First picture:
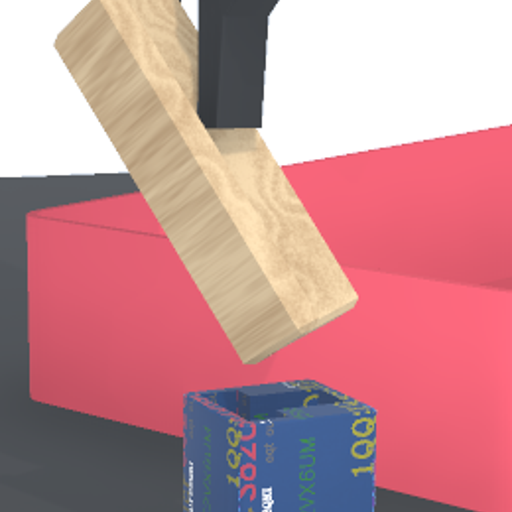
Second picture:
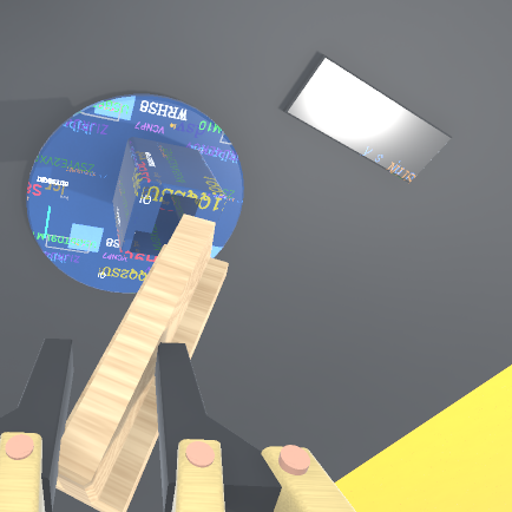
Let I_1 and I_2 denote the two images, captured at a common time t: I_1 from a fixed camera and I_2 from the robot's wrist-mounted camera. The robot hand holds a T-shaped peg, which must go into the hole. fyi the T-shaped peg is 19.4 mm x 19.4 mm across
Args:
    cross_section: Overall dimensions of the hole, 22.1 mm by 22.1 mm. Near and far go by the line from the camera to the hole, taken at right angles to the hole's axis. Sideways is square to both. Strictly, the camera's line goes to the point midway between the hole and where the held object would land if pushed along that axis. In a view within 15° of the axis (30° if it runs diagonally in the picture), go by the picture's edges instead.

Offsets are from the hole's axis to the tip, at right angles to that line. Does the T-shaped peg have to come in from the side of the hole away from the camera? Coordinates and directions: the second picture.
No
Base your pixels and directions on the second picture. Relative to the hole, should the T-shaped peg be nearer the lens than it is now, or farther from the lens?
Farther
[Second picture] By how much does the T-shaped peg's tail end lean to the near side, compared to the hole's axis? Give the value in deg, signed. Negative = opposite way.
-4
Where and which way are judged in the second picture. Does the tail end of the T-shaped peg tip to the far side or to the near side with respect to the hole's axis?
far side
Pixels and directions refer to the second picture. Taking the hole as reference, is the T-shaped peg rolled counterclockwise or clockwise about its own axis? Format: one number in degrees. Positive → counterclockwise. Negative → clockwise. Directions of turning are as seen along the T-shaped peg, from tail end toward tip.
14
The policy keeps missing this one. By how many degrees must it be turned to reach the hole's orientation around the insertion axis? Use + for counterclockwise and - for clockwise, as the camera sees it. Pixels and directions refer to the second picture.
-14°
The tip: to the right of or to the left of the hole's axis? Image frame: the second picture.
right
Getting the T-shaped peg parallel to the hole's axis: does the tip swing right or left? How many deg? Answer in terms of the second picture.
34 deg left
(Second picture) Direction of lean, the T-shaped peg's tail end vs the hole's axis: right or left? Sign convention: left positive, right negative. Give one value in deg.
34
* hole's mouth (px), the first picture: (277, 401)
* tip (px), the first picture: (311, 331)
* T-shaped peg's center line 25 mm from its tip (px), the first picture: (241, 215)
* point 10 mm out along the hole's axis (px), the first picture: (278, 349)
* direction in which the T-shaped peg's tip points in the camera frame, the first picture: [0.49, 0.86, -0.10]
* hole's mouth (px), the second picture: (172, 227)
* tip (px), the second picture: (198, 240)
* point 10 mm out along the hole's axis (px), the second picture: (177, 245)
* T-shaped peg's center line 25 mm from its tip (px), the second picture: (164, 307)
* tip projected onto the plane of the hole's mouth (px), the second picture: (188, 216)
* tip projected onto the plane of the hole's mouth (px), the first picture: (310, 403)
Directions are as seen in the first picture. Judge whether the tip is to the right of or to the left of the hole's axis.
right
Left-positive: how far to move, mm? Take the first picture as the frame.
6 mm
